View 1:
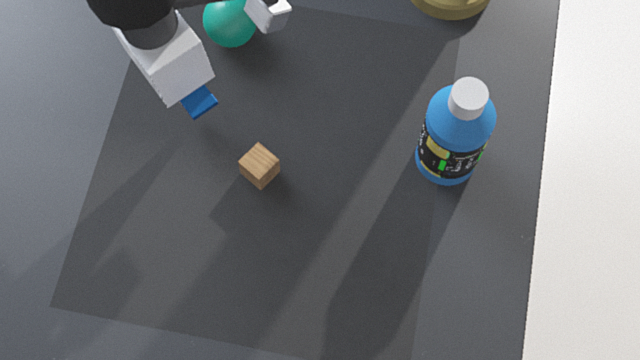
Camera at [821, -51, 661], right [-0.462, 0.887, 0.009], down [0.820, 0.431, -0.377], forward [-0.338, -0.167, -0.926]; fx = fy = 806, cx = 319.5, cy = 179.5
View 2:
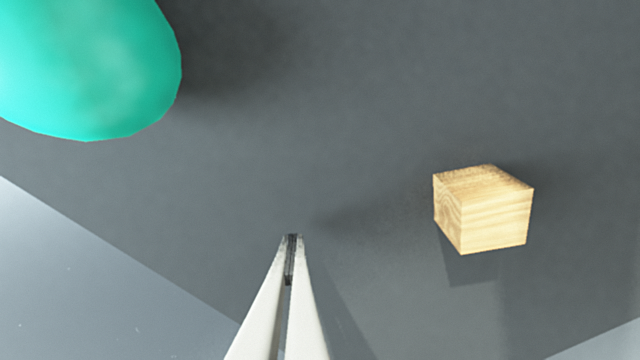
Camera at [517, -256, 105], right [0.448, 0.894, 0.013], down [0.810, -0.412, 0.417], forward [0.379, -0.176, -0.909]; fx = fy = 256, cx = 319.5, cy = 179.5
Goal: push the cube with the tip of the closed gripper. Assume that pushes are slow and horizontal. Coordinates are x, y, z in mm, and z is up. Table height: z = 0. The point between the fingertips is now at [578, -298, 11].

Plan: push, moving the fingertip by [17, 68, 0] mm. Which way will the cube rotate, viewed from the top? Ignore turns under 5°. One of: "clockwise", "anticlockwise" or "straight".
straight

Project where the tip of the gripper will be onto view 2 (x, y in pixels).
[451, 209]

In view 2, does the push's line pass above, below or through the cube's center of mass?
Through it

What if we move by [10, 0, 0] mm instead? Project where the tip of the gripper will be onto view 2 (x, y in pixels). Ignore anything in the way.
[304, 253]

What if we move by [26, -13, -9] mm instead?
[297, 272]
